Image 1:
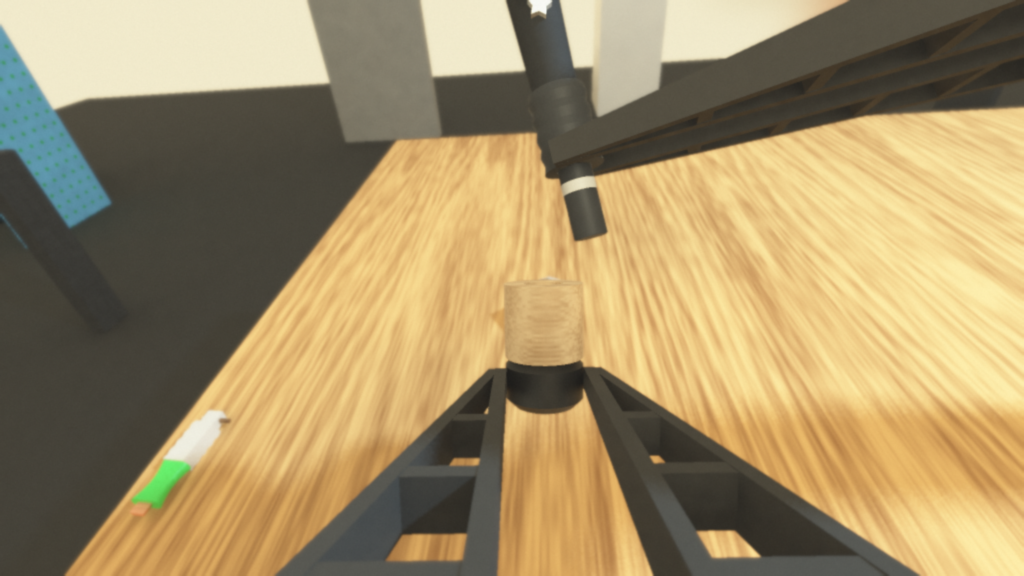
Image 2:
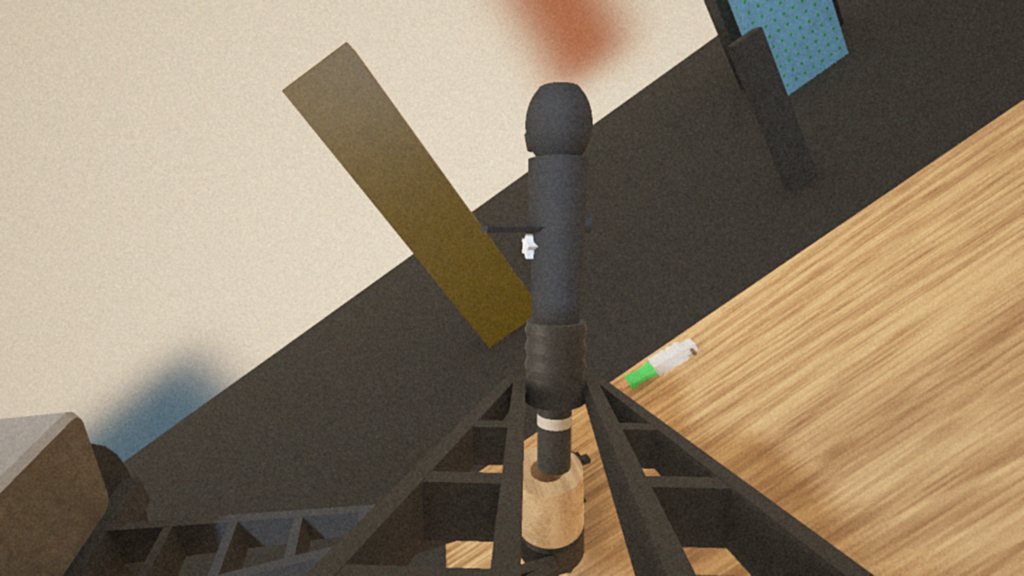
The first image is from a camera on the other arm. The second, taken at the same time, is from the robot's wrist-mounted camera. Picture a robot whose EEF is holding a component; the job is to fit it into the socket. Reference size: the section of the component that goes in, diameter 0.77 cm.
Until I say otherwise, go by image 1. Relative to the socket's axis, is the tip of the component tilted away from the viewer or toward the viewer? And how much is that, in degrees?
6 deg toward
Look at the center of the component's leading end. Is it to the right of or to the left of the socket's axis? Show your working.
Tip at (591, 237), socket at (543, 283)
Gap along the axis ≈ 10.2 mm
Pushed straight in, it lands at (591, 282)
Its miss has a component of 48.0 px to the right
Scale that way ≈ 4.43 px/mm
Offset = 48.0 / 4.43 = 10.8 mm
Final answer: Right
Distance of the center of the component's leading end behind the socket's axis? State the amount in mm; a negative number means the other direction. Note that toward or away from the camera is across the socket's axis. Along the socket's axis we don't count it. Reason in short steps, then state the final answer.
Image 1: tip at (591, 237), socket at (543, 283)
Image 2: tip at (553, 467), socket at (547, 469)
Let g be the gap along the axis, d the offset away from image 1's camera, and s the offset to the right in image 1
s ≈ 10.8 mm
In image 1 it looks 10.1 mm out along the axis: 1.0 g + 0.1 d = 10.1
In image 2 it looks 1.6 mm across the axis (right is positive): 0.99 d + 0.17 s = 1.6
Solving: g = 10.1 mm, d = -0.2 mm
Final answer: -0.2
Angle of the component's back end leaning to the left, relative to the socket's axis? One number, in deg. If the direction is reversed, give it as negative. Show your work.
Tip at (591, 237)
50 mm back along its center line: (538, 23)
If it were straight, that would be at (590, 0)
The difference has a component of 52.6 px to the left
At about 4.6 px/mm, that's 52.6 / 4.6 = 11.4 mm
Its back end leans asin(11.4 / 50) = 13° that way, so its tip points to the right
Final answer: 13
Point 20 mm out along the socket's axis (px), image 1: (542, 194)
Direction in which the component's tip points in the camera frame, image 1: [0.23, 0.97, -0.03]
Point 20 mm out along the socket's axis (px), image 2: (543, 403)
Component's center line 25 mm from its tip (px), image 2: (555, 359)
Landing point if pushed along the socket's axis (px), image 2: (555, 501)
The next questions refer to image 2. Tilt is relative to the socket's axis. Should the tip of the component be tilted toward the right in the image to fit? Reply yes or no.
yes
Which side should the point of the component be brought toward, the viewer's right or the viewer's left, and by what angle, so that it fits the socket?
The viewer's right, 4°
